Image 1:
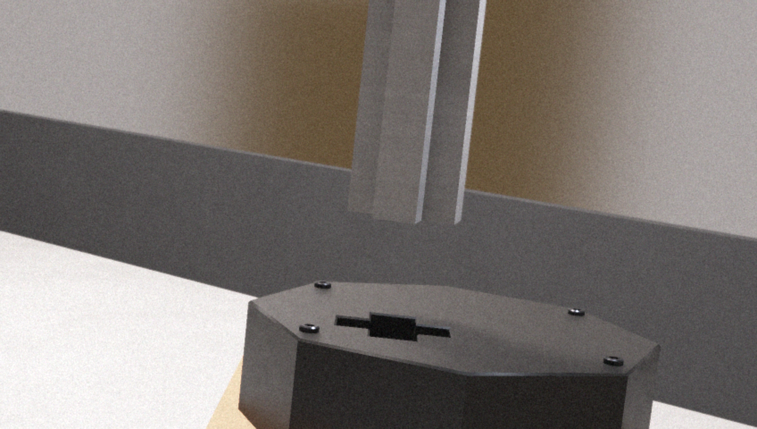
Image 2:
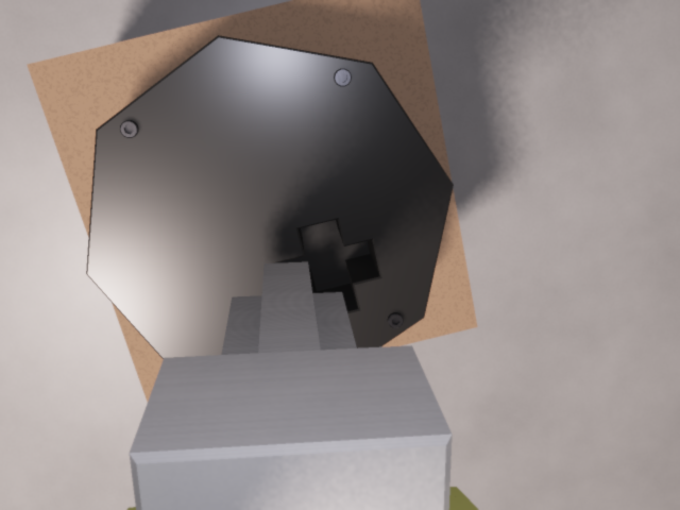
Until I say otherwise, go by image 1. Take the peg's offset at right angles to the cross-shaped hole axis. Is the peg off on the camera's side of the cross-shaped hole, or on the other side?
the other side
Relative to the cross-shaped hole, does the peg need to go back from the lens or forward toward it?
Forward toward the lens, 13 mm.
